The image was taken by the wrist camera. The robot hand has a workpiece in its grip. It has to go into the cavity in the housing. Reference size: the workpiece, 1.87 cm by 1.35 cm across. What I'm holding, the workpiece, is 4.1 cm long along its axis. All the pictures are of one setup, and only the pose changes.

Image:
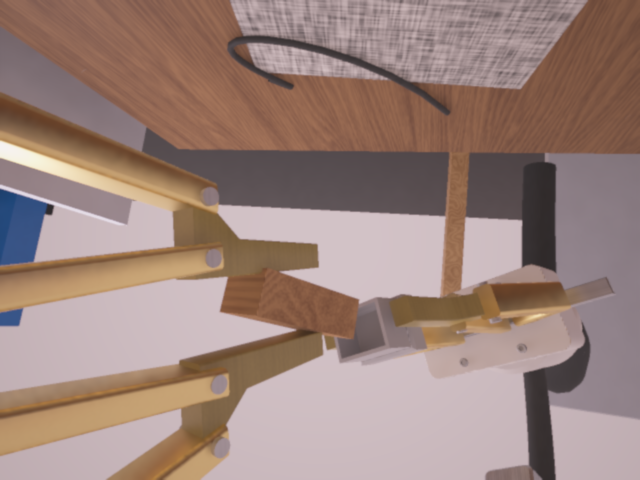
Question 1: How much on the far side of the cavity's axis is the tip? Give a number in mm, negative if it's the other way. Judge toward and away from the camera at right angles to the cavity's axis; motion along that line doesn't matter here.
-1

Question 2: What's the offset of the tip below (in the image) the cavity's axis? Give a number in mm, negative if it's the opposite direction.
-5

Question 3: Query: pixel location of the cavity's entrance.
(357, 330)

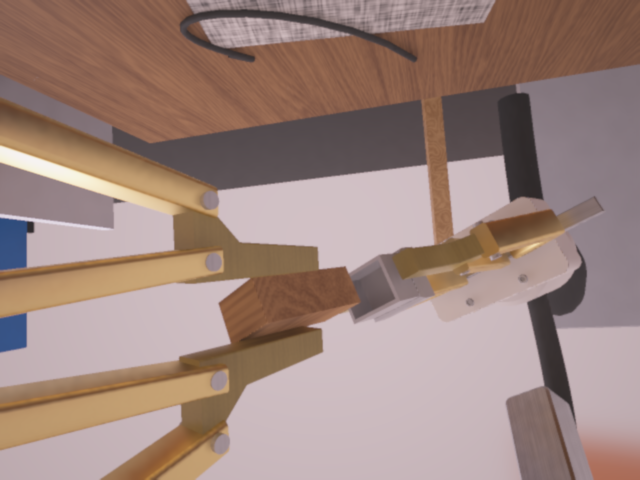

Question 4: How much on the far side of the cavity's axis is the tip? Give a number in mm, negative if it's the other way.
+1

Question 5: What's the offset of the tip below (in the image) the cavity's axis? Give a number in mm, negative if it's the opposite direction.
-1

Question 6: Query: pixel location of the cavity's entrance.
(366, 290)

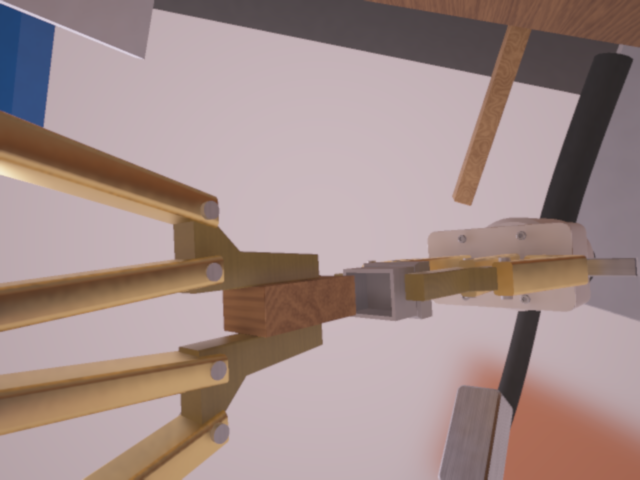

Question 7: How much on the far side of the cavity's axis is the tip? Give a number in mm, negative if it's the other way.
+2

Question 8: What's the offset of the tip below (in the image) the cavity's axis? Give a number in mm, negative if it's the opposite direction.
-2

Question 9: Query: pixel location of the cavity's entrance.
(367, 293)

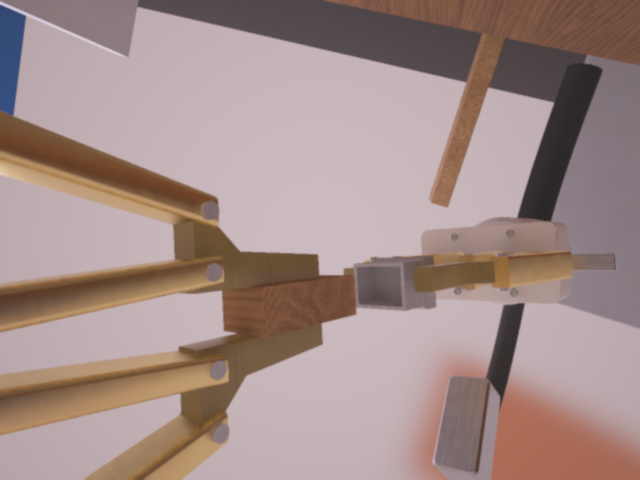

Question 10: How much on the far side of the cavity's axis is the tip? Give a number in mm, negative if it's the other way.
0

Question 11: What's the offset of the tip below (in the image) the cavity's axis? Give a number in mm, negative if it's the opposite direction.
0

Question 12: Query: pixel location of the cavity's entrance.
(378, 286)

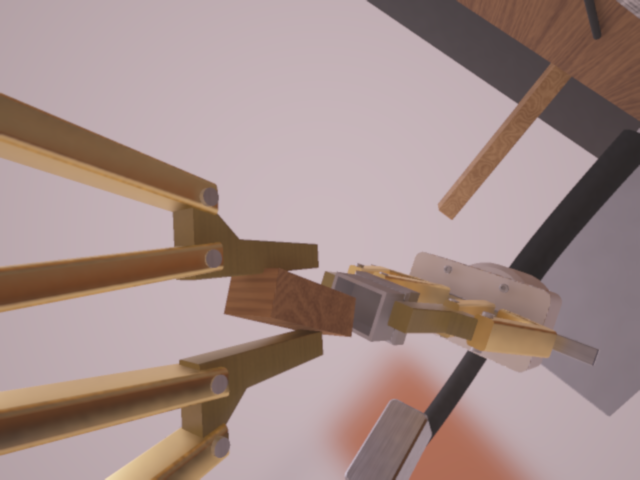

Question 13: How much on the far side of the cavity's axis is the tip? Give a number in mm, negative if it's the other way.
+1

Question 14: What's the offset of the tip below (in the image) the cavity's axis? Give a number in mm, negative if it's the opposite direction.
+4

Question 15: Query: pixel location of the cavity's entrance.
(352, 305)
